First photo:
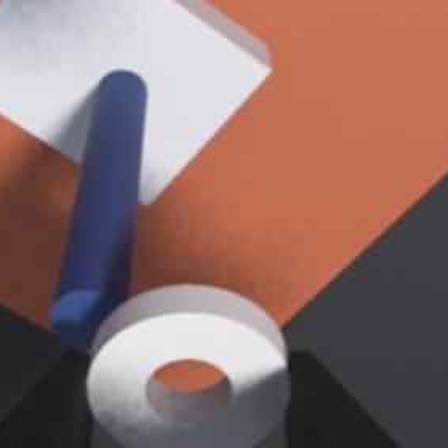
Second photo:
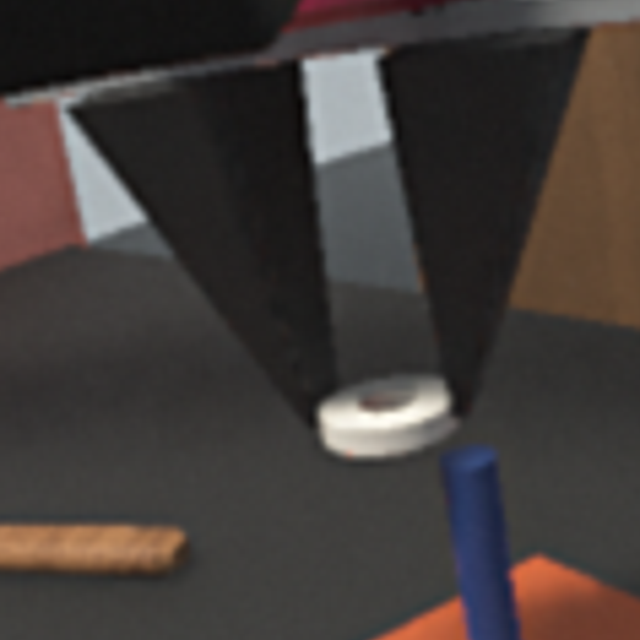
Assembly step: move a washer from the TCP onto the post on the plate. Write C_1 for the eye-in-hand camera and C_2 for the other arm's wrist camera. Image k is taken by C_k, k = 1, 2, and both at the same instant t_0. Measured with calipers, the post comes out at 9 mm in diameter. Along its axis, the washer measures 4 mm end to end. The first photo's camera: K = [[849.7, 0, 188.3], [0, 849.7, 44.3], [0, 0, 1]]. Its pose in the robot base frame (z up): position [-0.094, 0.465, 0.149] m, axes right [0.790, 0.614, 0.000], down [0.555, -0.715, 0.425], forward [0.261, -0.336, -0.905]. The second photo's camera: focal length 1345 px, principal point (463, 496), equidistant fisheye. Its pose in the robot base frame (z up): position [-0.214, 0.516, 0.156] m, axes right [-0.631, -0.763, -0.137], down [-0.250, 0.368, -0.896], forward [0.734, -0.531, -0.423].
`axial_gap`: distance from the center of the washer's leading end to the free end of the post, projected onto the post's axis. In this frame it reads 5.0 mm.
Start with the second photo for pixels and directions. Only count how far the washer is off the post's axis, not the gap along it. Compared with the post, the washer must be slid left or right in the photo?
Right
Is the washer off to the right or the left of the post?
It's off to the left.
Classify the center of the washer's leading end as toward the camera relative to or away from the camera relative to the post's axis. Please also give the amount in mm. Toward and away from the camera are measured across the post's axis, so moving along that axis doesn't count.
4 mm away
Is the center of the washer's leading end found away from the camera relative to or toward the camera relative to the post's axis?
away
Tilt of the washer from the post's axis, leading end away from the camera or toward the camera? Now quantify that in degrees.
0°
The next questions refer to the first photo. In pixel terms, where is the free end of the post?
(88, 320)
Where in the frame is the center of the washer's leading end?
(188, 359)
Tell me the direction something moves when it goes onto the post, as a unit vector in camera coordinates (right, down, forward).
[0.00, -0.42, 0.91]
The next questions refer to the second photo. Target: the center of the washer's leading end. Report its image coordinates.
(392, 428)
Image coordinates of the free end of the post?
(467, 457)
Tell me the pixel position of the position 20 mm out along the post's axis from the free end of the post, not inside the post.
(449, 335)
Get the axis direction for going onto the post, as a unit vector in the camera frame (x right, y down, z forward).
[0.14, 0.90, 0.42]
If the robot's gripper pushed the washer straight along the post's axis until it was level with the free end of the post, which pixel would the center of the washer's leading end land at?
(397, 457)
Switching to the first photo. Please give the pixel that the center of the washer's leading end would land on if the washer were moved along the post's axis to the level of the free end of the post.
(188, 326)
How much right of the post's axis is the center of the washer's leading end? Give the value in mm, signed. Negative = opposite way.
12
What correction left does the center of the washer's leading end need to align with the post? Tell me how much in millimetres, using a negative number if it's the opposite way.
12
